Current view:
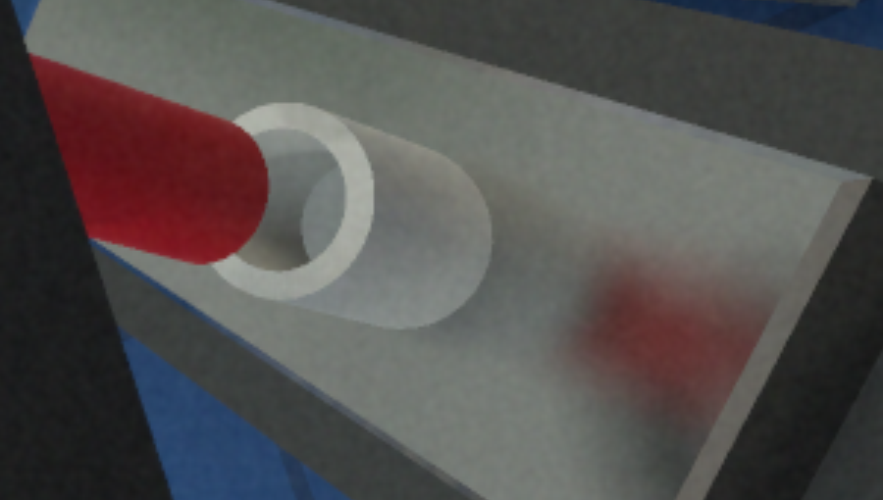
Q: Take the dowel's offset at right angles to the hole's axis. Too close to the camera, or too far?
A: Too close.
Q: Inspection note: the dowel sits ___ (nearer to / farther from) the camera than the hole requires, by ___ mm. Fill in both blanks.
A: Nearer to, 0.7 mm
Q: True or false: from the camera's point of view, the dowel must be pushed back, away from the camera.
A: True
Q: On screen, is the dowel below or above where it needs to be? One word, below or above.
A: below
